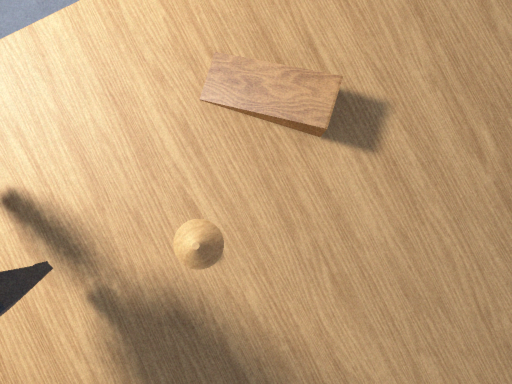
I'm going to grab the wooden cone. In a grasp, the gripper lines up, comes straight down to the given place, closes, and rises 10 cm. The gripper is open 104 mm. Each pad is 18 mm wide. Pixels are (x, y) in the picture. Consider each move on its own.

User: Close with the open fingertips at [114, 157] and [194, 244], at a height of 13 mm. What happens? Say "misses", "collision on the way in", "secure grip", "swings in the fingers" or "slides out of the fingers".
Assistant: collision on the way in

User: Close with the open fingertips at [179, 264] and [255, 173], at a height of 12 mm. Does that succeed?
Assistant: No
